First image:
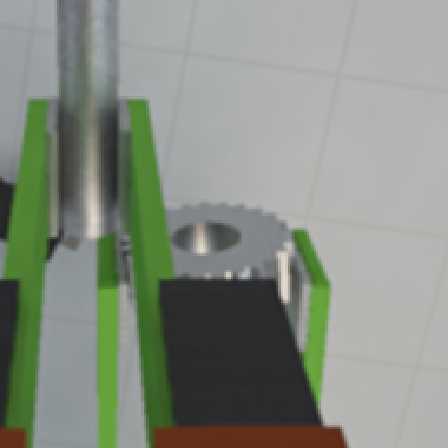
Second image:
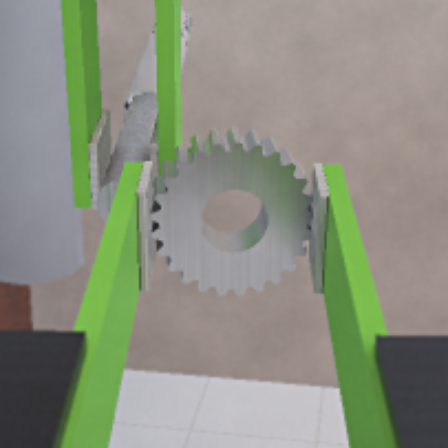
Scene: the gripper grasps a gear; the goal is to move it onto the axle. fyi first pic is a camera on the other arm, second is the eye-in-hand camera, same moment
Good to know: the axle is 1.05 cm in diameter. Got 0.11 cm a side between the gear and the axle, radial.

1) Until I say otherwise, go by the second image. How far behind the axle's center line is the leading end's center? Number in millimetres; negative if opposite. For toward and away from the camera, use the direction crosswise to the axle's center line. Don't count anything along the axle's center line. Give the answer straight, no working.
-5
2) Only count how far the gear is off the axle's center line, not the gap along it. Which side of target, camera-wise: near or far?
Near.
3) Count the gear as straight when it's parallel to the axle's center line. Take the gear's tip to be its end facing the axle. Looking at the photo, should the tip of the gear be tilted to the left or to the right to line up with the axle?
To the right.
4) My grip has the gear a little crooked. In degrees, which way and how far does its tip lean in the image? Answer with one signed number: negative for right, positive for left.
5°
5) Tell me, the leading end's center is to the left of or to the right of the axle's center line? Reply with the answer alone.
right
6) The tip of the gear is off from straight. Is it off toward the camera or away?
away
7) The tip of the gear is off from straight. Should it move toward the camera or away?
toward
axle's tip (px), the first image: [88, 224]
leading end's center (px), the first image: [205, 237]
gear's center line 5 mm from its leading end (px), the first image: [207, 261]
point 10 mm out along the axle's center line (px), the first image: [88, 271]
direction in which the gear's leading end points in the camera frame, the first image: [-0.10, -0.95, -0.29]
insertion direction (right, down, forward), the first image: [0.00, -0.93, -0.36]
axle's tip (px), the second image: [122, 204]
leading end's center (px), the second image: [229, 202]
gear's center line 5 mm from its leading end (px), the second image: [232, 212]
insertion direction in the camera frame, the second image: [0.00, -0.39, 0.92]
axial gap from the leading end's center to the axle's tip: 2 mm
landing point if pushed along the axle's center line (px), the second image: [229, 198]
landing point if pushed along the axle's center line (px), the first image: [206, 227]
